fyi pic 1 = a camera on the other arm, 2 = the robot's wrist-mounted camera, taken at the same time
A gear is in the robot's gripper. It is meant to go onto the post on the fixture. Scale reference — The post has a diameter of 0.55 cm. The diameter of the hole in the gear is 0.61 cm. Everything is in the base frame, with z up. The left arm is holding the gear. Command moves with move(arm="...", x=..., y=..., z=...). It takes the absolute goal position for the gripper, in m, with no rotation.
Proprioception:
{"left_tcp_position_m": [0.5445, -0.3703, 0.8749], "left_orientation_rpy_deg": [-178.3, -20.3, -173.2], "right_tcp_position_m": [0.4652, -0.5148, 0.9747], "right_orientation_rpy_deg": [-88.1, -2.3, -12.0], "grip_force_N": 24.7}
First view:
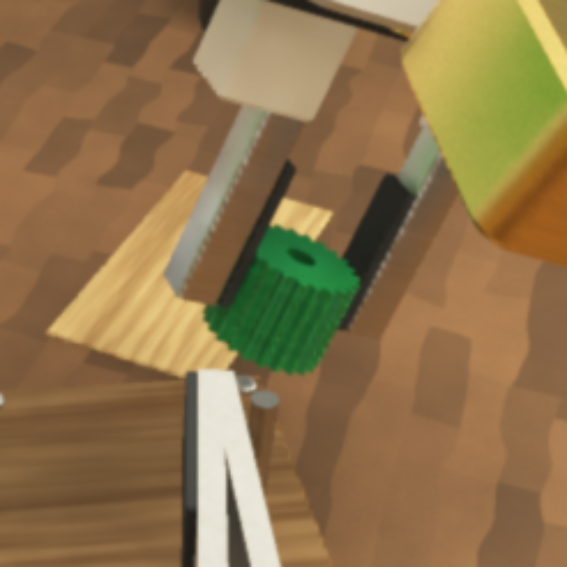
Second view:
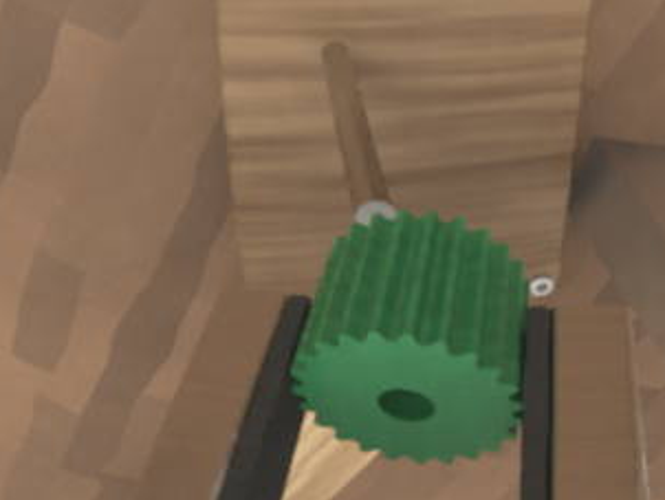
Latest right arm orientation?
[-88.1, -2.3, -12.0]
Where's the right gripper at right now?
[0.4652, -0.5148, 0.9747]
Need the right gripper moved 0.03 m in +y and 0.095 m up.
move(arm="right", x=0.4652, y=-0.4848, z=1.0697)
